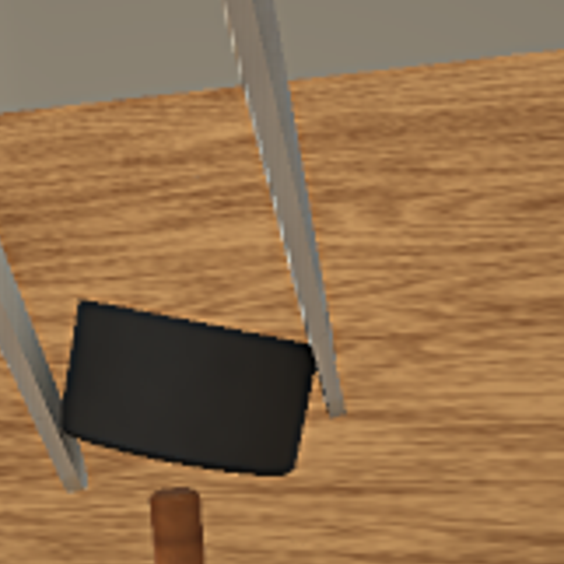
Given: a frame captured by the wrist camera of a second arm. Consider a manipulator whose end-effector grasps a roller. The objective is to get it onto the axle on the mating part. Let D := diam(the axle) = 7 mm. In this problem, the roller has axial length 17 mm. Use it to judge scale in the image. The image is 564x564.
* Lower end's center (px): [176, 451]
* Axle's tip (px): [174, 491]
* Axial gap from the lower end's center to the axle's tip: 6 mm
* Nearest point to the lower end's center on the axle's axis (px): [171, 450]
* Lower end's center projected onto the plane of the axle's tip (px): [179, 492]

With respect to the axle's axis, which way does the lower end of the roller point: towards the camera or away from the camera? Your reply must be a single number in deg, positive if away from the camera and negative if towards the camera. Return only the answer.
-3

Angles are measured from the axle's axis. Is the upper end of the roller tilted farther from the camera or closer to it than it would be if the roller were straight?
farther

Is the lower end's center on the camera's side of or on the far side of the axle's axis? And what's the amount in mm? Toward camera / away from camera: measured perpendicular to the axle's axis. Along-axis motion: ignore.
Can't tell exactly from this view: probably between 3 mm to the camera's side and 9 mm to the far side. I'd look again from closer, or from another side.

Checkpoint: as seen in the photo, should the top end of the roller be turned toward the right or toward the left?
left
